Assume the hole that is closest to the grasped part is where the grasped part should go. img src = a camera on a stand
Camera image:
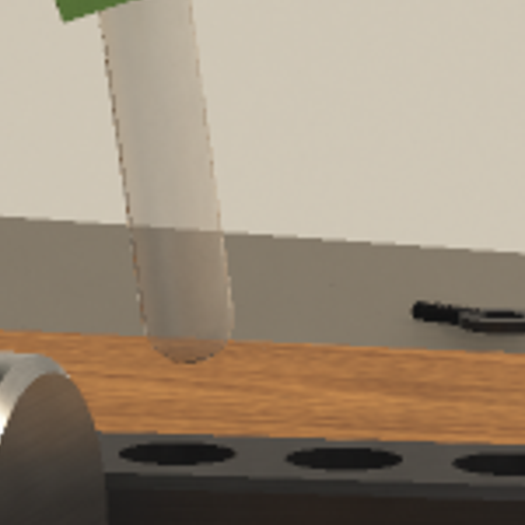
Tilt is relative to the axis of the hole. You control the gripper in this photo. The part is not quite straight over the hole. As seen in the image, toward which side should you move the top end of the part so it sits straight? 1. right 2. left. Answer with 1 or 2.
1
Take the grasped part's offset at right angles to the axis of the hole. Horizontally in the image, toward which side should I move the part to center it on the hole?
The left.
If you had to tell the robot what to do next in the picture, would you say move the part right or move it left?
I'd say move it left.
